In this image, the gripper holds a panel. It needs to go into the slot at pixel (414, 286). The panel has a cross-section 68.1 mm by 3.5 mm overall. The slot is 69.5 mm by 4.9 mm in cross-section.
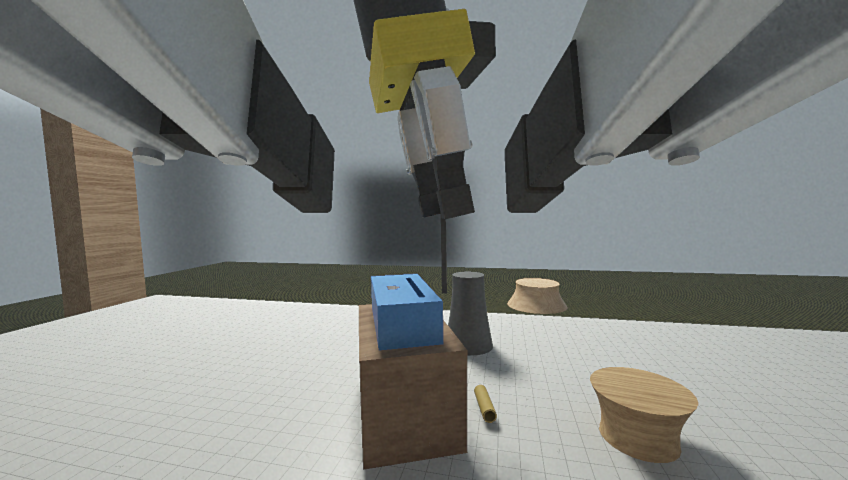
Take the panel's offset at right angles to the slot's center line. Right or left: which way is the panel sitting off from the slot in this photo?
right
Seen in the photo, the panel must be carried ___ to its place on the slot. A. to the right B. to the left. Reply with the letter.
B
